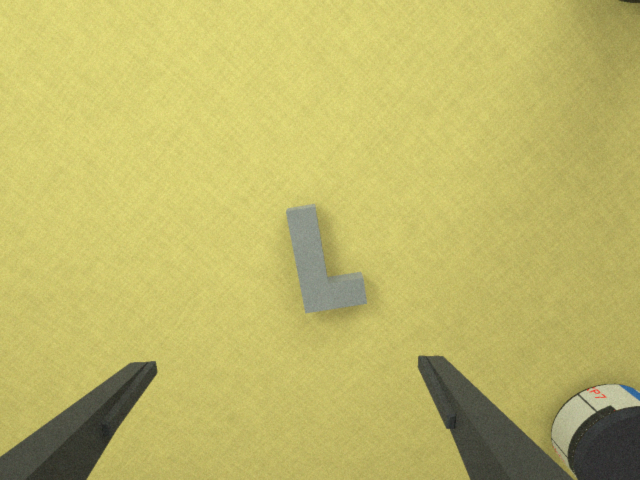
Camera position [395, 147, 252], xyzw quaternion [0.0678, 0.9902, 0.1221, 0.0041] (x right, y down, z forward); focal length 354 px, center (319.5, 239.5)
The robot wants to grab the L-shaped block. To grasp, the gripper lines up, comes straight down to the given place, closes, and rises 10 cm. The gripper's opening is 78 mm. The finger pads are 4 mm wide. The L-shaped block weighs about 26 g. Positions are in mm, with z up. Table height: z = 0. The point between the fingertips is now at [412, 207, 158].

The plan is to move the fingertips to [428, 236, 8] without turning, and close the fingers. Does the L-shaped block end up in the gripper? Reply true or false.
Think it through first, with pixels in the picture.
Open fingertips: [234, 283] and [341, 281]
Their height above the table: 8 mm
Way in: a finger hits the L-shaped block at [342, 281].
Answer: false
